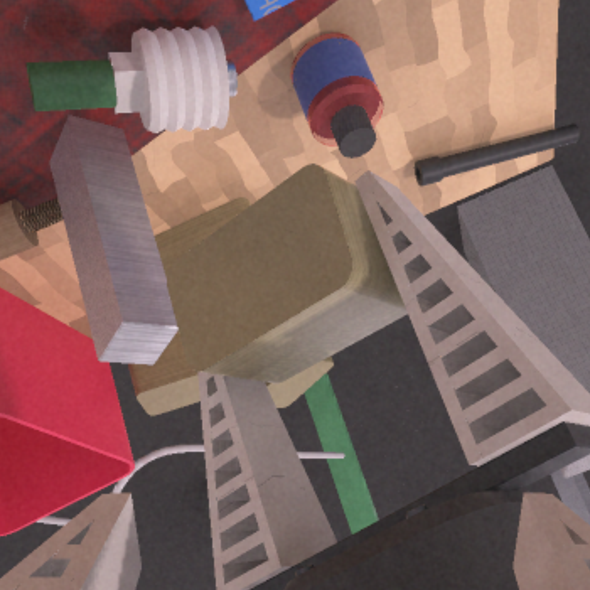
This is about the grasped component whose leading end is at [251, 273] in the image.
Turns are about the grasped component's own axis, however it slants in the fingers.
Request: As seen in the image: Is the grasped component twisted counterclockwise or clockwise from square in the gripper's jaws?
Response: clockwise
